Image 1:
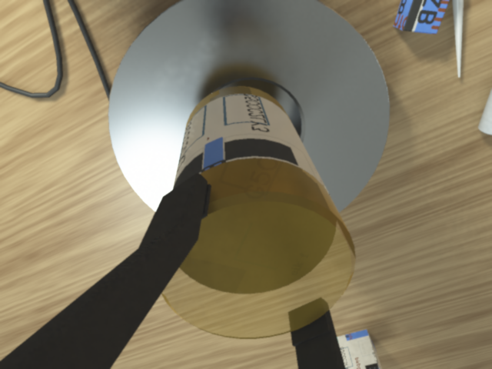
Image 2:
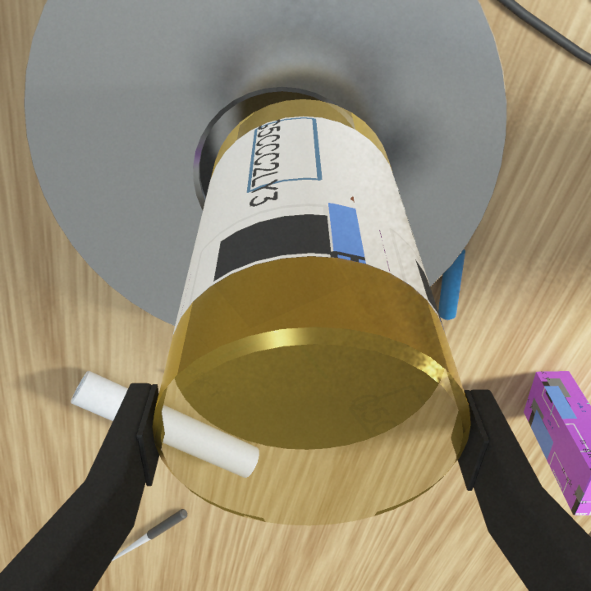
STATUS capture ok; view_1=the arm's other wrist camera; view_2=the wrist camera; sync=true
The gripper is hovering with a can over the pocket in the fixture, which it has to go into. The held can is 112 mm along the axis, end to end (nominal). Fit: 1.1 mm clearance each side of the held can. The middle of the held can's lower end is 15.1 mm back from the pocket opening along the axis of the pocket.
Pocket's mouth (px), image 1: (250, 132)
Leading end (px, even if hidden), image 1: (238, 138)
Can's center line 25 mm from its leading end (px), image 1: (241, 157)
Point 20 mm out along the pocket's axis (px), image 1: (251, 146)
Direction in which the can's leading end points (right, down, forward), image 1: [-0.07, -0.51, 0.85]
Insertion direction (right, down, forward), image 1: [-0.01, -0.56, 0.83]
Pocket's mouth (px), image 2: (283, 180)
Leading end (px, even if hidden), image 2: (301, 185)
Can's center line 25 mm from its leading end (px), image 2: (303, 222)
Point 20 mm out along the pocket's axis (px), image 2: (282, 202)
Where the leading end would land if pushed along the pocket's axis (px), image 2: (301, 170)
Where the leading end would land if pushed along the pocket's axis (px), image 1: (238, 128)
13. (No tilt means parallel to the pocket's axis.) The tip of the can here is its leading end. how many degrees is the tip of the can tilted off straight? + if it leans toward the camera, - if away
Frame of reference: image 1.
-3°
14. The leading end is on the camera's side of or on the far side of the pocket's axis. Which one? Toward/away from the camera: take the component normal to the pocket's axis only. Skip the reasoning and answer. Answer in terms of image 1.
Camera's side
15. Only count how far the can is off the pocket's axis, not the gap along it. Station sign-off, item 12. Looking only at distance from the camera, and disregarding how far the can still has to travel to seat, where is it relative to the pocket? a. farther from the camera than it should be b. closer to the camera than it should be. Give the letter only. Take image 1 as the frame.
b
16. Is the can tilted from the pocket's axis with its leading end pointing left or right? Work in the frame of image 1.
Left
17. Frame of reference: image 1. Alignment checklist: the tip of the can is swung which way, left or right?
left
